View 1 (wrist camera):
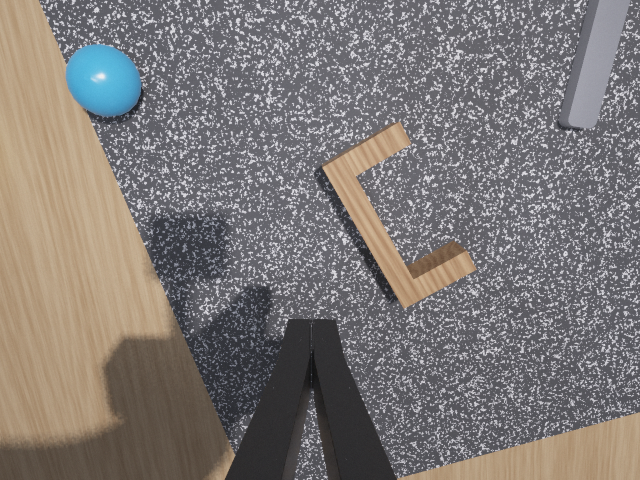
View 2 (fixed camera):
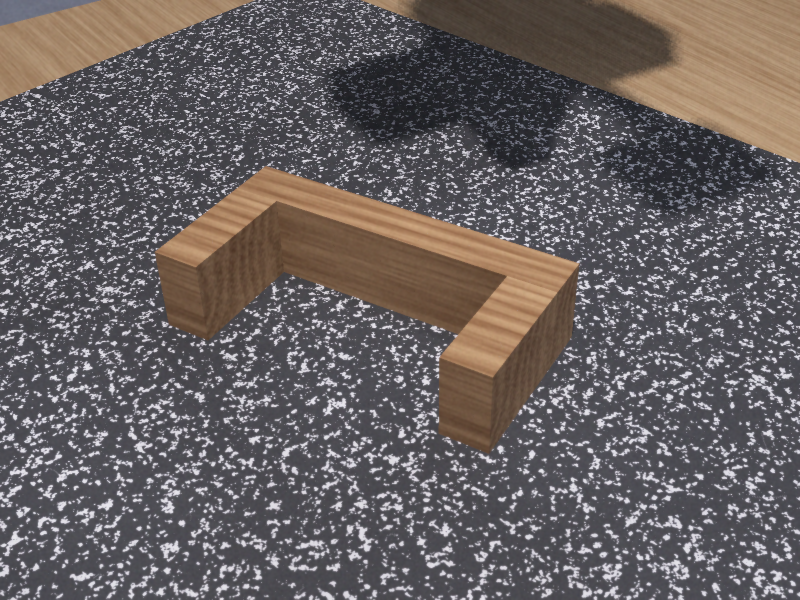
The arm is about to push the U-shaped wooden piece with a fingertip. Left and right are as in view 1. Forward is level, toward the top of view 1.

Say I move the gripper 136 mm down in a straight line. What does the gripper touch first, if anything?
Nothing
